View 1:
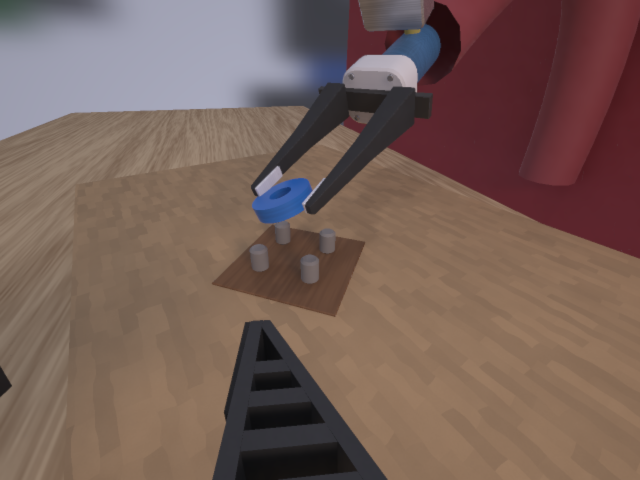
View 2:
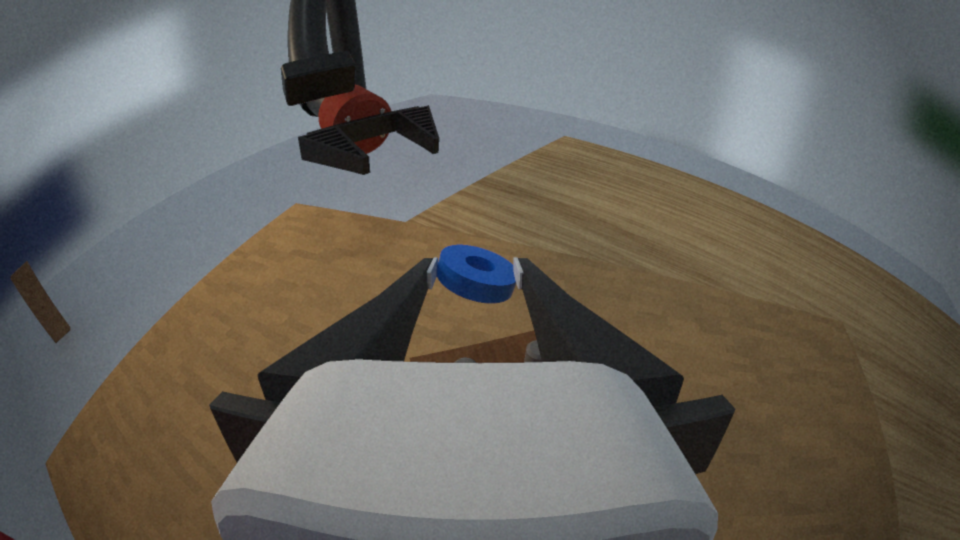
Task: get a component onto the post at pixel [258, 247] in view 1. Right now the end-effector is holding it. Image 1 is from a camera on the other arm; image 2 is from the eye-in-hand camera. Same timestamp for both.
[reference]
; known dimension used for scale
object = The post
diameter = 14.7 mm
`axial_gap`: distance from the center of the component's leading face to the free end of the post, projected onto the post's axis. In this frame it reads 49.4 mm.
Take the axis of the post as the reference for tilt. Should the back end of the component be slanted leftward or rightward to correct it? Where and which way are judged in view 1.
It should be slanted rightward.
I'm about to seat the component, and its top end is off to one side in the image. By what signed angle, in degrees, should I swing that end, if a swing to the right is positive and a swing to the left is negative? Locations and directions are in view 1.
21°
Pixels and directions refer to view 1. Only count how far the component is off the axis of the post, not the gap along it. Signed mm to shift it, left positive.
23.2 mm
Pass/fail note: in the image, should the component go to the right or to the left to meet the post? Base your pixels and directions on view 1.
To the left
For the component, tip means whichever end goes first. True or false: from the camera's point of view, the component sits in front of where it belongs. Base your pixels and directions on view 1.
True
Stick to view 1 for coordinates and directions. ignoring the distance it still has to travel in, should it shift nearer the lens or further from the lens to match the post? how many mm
further from the lens, 30.3 mm
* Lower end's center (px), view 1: (286, 206)
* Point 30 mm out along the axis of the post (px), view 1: (254, 215)
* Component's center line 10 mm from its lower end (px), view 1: (280, 193)
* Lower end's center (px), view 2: (474, 280)
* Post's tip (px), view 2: (538, 347)
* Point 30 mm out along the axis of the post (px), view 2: (545, 313)
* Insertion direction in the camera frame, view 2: [0.00, 0.77, 0.63]
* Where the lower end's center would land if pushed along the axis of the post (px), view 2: (475, 342)
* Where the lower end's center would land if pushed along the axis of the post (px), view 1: (289, 266)
